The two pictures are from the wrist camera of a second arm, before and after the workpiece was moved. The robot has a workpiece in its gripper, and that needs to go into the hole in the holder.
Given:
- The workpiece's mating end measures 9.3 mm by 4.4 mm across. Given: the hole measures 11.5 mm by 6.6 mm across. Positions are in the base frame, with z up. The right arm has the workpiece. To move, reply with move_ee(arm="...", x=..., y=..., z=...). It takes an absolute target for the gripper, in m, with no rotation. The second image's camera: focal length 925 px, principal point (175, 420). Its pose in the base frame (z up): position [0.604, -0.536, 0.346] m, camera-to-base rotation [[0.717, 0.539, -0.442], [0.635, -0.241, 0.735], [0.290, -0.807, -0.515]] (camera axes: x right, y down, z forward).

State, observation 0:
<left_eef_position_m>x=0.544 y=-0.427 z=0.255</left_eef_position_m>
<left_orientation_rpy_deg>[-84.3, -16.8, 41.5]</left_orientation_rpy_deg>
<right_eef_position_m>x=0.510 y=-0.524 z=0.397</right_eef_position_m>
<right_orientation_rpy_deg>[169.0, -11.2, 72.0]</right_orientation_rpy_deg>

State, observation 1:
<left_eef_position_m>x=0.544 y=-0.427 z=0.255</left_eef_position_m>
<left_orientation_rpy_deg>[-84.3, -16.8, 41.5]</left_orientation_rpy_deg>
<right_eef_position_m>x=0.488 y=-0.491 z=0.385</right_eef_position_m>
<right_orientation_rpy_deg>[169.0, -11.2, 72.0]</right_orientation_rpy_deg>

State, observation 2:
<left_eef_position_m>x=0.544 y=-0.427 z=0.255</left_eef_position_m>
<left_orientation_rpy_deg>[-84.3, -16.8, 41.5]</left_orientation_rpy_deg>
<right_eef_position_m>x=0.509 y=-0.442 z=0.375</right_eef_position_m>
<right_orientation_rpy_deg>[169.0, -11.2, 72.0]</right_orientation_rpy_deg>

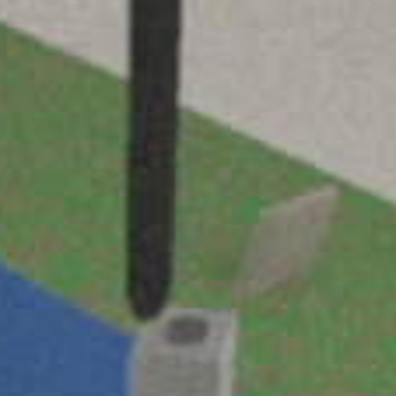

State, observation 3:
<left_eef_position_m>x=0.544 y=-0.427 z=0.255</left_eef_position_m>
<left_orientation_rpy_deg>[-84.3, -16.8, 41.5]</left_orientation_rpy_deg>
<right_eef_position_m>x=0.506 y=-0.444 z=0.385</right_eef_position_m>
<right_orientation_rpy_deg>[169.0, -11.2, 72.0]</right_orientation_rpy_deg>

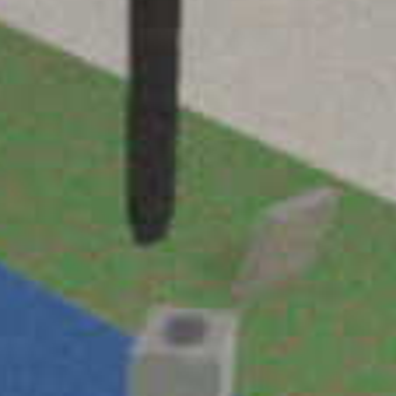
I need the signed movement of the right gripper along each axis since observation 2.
x=-0.003 y=-0.002 z=0.010

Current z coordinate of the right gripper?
0.385 m
